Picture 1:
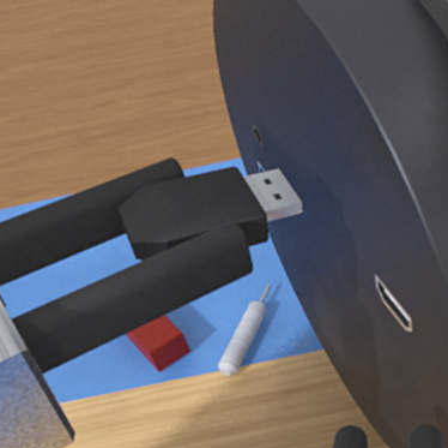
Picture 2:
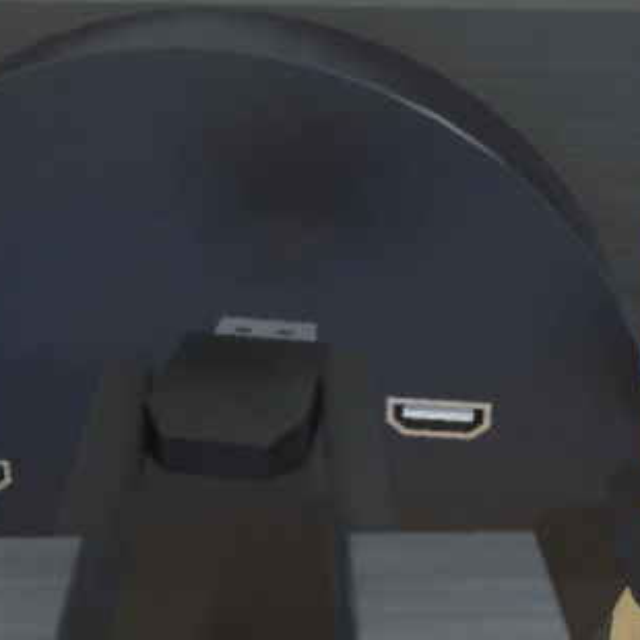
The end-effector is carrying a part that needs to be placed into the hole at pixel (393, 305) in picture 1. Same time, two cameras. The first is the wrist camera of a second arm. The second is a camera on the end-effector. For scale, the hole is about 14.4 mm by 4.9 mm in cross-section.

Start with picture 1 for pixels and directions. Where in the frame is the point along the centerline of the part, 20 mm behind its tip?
(203, 214)
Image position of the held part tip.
(291, 193)
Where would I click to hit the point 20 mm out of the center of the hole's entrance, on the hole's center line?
(314, 343)
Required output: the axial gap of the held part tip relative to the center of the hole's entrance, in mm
10
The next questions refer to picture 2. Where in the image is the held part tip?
(269, 333)
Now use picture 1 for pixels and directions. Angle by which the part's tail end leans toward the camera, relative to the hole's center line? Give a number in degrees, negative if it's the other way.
+3.5
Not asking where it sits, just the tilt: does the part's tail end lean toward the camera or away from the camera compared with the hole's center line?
toward
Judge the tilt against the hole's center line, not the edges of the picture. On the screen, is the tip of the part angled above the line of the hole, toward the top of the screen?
No
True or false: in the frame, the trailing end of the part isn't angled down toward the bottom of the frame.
True
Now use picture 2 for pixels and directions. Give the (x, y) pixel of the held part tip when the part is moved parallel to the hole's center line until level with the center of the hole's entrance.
(278, 299)
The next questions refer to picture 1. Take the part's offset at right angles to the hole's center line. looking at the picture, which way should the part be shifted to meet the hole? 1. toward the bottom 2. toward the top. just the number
1
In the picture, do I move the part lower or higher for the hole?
Move it lower in the picture.
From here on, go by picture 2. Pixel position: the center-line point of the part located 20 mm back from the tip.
(241, 396)
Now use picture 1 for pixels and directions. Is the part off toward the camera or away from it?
away
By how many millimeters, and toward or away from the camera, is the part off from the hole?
4 mm away from the camera.
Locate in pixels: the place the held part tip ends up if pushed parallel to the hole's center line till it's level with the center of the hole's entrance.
(332, 177)
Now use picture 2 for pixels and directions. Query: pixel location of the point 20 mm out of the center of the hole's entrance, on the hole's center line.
(438, 502)
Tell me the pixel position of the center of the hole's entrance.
(438, 418)
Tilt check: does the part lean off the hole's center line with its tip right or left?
right
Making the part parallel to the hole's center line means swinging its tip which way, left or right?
left
